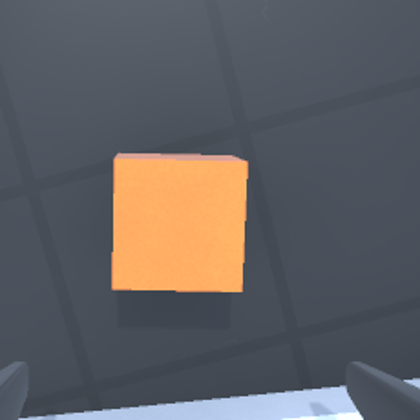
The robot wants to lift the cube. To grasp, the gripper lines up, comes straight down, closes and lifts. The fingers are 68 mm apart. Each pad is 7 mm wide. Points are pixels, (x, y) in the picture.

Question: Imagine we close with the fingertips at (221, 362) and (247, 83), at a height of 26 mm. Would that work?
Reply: Yes
